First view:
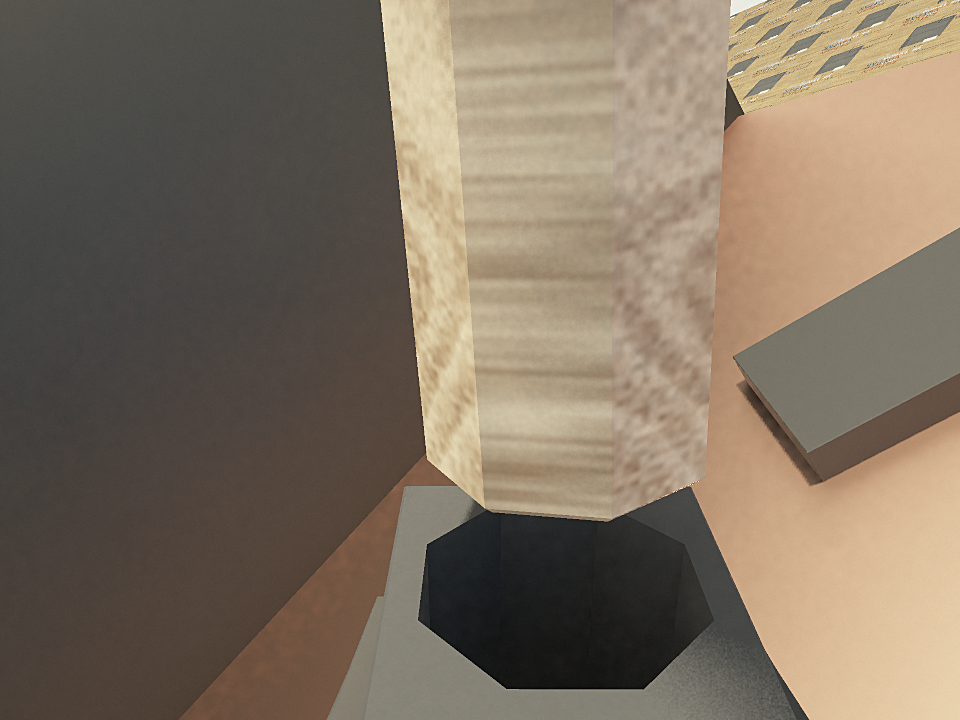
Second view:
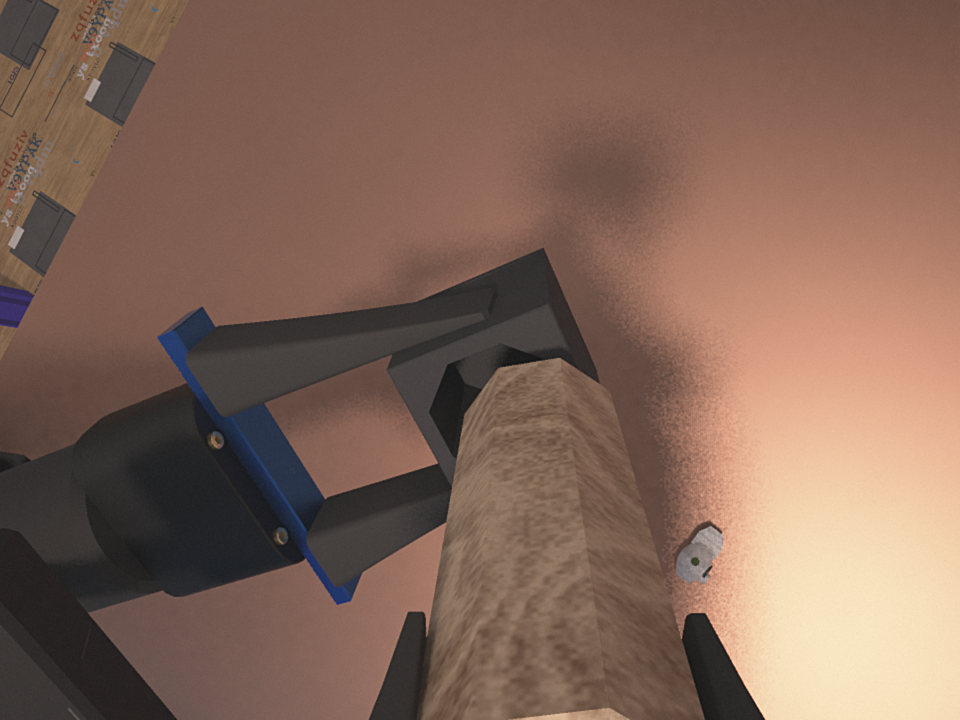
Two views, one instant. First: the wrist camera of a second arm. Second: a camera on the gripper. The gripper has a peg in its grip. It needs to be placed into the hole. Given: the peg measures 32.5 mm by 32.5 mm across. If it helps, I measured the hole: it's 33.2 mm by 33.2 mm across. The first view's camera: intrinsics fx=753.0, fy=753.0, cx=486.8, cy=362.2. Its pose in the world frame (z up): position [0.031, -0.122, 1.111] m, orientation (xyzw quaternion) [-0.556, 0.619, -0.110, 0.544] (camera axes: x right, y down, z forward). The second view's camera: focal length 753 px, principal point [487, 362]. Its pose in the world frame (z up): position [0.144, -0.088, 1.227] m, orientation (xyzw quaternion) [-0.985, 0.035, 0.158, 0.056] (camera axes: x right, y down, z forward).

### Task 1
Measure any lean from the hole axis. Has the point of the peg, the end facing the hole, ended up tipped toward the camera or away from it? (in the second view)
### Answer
Away from it

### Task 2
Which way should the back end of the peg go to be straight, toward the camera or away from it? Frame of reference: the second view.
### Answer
Away from the camera, by 4°.

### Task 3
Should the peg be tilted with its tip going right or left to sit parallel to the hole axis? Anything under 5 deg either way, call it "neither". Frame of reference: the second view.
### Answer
neither

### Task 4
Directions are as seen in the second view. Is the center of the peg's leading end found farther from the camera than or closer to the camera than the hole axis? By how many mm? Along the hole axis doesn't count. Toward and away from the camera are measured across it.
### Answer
3 mm closer

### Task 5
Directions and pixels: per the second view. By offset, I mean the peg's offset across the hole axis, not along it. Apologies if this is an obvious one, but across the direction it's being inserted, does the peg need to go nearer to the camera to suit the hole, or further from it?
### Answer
further

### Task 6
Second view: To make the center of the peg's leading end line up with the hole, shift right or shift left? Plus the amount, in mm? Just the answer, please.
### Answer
9 mm left

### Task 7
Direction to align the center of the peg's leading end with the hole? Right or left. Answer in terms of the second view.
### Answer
Left
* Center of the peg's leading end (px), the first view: [567, 449]
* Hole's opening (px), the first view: [560, 579]
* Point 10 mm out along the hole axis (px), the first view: [563, 509]
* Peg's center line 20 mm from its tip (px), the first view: [564, 296]
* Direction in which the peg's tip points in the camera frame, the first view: [0.06, 0.93, 0.37]
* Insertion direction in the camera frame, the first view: [0.00, 0.92, 0.40]
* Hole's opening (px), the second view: [502, 411]
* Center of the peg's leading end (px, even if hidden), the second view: [541, 427]
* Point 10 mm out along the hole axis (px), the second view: [501, 431]
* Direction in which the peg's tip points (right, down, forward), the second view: [0.04, -0.35, 0.94]
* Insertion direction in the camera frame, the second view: [0.04, -0.41, 0.91]
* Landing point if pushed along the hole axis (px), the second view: [540, 402]
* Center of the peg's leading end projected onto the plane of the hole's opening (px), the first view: [563, 532]

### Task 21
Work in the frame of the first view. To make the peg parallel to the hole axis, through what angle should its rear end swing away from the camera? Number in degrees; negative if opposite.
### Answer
-1
